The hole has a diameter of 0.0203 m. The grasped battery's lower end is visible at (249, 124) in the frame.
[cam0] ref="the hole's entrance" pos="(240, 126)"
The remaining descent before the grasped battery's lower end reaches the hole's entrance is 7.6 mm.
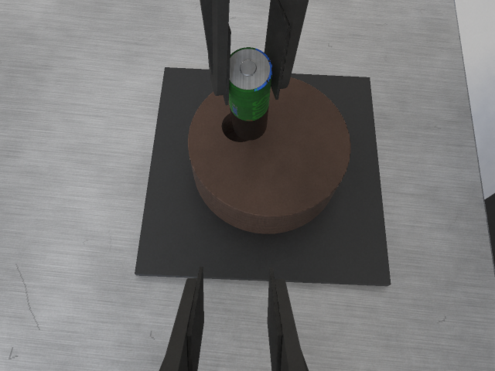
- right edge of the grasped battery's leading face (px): (266, 124)
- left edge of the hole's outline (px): (221, 125)
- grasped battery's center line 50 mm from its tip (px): (248, 85)
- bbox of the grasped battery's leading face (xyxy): [232, 107, 266, 140]
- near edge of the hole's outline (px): (239, 142)
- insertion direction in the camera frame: [-0.03, 0.40, 0.92]
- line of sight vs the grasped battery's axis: 18.5°
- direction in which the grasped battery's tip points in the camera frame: [0.02, 0.17, 0.98]
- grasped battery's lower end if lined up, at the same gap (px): (240, 118)
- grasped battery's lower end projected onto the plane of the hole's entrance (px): (249, 131)
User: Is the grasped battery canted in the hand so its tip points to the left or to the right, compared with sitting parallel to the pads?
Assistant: right
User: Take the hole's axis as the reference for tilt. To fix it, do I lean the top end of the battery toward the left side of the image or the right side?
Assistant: Right side
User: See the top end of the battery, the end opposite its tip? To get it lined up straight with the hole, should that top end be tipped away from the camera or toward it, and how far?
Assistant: Away from the camera, 13.5 degrees.
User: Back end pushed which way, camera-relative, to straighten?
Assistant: Away from the camera.
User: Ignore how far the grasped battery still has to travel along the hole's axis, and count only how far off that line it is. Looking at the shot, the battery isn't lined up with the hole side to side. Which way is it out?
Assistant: Right
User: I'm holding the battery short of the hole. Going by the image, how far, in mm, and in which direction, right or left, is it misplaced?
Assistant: 5.3 mm, right
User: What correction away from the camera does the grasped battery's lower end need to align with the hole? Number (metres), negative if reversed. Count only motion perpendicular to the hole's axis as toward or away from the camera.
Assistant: 0.0031
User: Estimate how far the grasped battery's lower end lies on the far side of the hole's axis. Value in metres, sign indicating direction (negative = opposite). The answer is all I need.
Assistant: -0.0031
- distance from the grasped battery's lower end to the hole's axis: 0.0061 m
